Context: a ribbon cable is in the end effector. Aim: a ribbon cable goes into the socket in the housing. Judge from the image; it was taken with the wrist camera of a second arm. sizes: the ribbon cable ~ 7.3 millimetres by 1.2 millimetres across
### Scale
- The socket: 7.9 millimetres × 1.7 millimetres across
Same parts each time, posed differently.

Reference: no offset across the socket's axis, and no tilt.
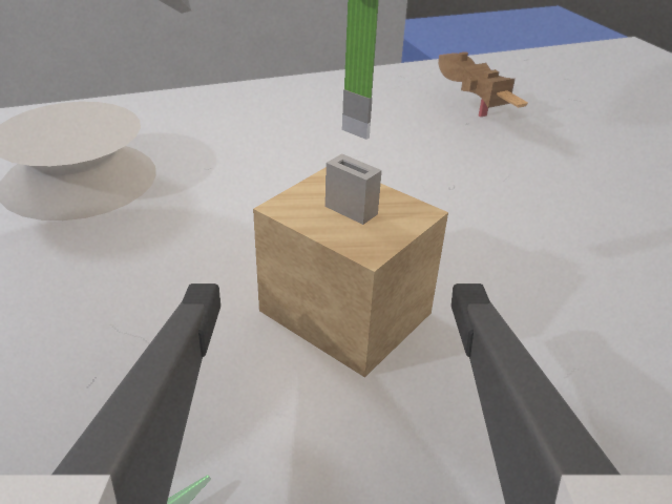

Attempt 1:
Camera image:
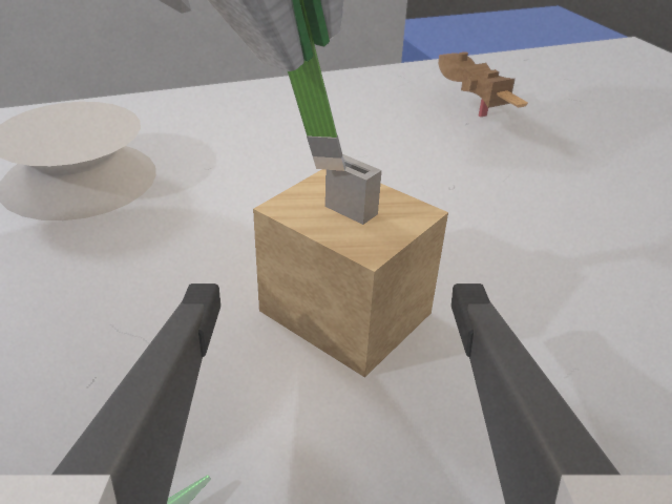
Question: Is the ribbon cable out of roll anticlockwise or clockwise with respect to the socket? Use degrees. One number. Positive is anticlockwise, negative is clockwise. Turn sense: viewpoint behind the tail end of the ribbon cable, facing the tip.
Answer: 20
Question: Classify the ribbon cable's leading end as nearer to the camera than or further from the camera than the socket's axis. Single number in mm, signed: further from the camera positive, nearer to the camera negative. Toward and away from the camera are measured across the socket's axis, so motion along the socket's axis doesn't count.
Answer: -3
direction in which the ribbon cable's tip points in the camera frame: [0.20, 0.63, 0.75]

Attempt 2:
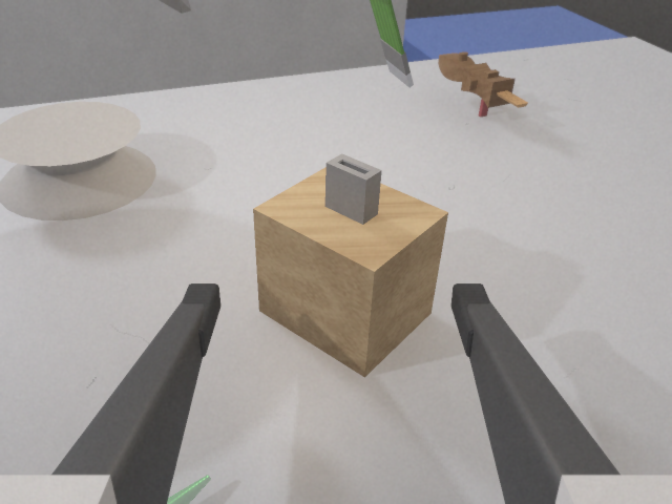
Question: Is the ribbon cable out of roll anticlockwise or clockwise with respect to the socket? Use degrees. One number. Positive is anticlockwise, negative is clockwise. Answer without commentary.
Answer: -18
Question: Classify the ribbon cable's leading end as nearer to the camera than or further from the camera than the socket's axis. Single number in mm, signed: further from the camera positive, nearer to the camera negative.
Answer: 2
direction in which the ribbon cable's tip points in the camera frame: [0.28, 0.44, 0.86]
